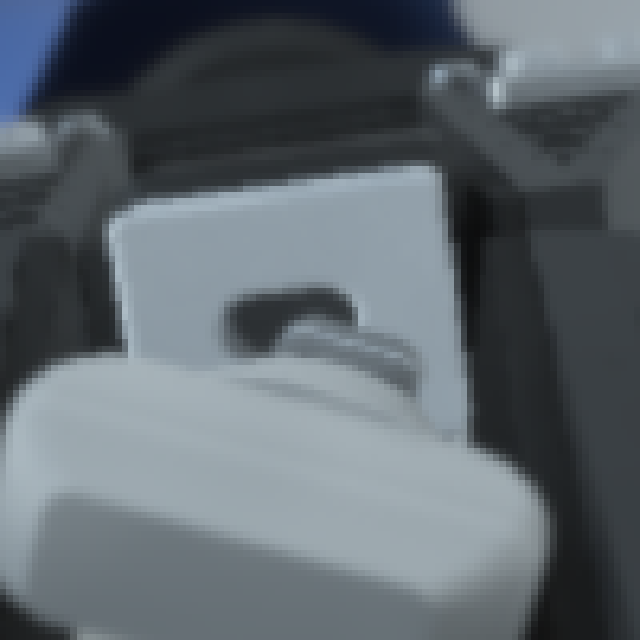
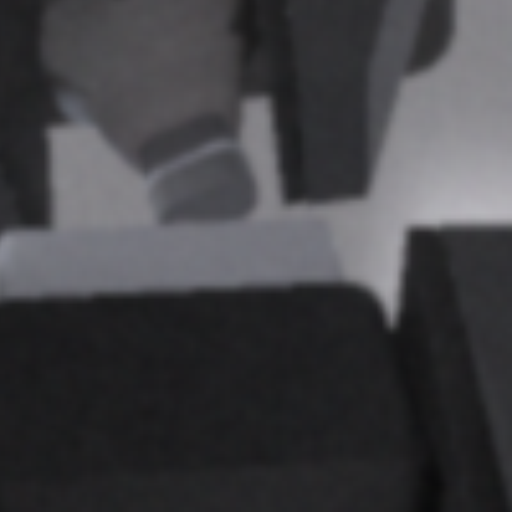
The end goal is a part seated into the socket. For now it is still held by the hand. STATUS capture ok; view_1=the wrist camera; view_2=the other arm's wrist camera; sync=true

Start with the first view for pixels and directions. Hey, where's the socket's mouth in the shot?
(290, 328)
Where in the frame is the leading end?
(353, 360)
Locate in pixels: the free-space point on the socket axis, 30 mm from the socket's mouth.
(244, 449)
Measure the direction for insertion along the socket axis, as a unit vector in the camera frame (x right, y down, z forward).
[0.05, -0.24, 0.97]
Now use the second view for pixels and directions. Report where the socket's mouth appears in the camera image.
(165, 328)
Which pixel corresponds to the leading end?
(208, 211)
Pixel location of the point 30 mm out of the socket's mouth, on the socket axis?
(135, 91)
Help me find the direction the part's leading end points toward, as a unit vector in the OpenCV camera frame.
[0.17, 0.65, -0.74]
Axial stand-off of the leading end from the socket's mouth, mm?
12.4 mm
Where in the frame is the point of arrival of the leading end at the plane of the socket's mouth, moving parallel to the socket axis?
(230, 323)
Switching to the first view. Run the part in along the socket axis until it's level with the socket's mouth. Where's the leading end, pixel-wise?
(358, 321)
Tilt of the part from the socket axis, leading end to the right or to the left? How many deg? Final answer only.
4° right
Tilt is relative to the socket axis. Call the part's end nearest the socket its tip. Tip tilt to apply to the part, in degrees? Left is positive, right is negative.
+4°
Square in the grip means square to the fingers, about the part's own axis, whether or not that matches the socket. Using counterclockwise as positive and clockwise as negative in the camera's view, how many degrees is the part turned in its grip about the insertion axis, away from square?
-14°
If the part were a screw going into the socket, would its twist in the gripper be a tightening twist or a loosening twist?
It would be a tightening twist of 14 degrees.
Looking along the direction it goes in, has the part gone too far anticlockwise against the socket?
No
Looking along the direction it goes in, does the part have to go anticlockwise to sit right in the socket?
Yes
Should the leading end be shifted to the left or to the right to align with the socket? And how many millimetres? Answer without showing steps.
3.8 mm left
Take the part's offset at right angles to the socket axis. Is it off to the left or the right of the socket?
right
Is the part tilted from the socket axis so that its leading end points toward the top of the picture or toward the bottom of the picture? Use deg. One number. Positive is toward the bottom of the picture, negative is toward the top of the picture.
-1
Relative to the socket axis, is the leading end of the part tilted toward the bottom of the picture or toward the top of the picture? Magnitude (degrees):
1° up
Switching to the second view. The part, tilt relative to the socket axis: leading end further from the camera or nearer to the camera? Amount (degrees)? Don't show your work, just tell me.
1° further
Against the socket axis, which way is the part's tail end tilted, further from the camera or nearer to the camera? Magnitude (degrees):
1° nearer
